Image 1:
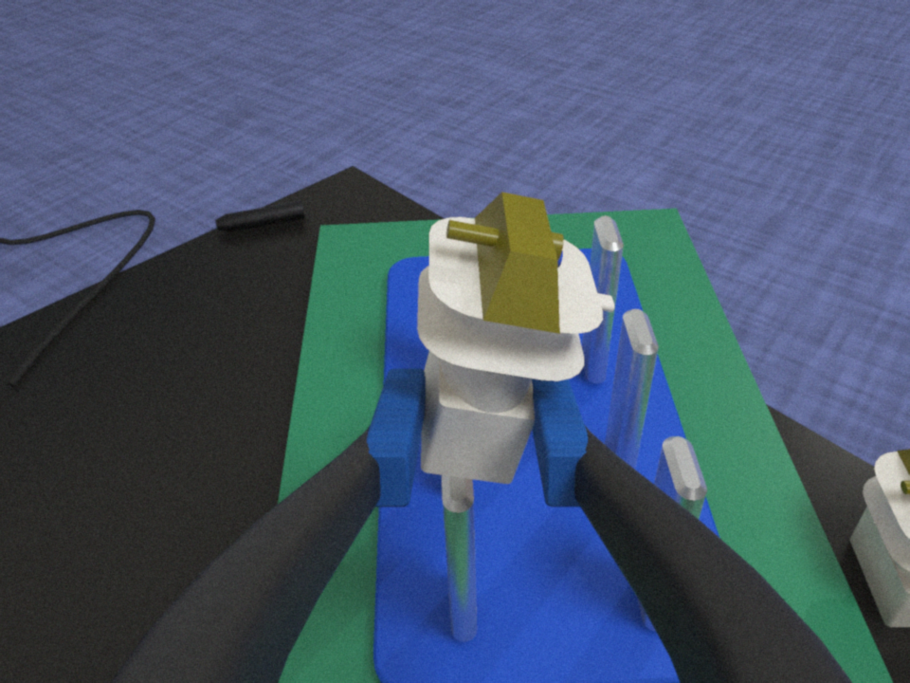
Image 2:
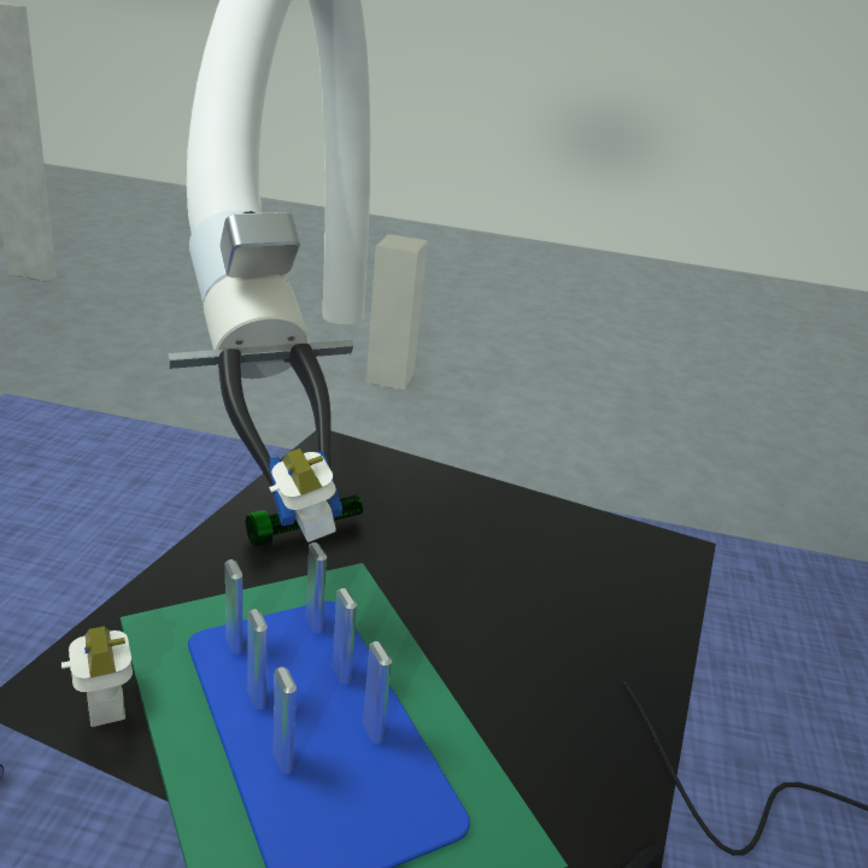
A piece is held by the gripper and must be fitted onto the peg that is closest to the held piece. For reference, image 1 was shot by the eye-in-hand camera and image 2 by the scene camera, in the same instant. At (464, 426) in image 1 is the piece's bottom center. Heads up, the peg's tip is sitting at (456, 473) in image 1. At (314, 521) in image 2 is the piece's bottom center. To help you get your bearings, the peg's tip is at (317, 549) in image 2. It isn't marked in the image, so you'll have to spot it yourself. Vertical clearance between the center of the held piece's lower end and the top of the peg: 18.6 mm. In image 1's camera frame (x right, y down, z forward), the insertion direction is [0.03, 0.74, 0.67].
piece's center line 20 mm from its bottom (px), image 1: (488, 349)
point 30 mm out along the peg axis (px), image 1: (452, 377)
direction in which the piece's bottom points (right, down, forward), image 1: [-0.22, 0.78, 0.58]
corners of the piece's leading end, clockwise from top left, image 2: (292, 512), (320, 501), (336, 531), (307, 542)
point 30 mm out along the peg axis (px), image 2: (319, 507)
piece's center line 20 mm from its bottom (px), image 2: (307, 496)
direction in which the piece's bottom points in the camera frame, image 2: [0.09, 0.77, 0.63]
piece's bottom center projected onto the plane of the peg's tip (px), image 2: (313, 547)
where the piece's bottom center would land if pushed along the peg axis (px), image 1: (466, 483)
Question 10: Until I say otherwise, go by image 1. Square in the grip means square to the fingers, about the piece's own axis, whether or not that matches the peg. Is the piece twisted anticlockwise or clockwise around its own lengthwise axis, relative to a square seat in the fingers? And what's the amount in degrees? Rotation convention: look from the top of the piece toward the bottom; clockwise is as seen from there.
2.2 deg anticlockwise
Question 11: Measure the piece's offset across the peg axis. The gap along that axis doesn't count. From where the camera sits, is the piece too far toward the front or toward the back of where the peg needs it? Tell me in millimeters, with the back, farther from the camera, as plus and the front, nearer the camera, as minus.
-2.8 mm
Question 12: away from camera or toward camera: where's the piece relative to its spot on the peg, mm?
toward camera, 2.8 mm
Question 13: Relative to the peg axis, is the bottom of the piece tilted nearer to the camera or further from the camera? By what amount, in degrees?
4.9 deg nearer
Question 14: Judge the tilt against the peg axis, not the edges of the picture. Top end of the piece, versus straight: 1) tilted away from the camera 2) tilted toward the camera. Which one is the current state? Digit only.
1
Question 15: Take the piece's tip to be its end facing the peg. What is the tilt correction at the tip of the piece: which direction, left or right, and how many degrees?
Right, 14.5°
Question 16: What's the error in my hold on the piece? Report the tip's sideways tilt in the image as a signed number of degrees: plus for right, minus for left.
-14.5°
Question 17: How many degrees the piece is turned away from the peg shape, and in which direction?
1.7° clockwise
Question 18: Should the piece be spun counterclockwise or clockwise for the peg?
Counterclockwise
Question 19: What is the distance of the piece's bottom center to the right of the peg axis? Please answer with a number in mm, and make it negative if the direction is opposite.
2.0
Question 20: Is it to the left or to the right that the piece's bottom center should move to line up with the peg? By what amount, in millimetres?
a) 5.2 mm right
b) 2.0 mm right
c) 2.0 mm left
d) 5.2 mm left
c
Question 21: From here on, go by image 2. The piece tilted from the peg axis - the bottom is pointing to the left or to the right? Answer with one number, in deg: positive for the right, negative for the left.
11.8
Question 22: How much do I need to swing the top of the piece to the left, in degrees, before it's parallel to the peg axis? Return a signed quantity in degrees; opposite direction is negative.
-11.8
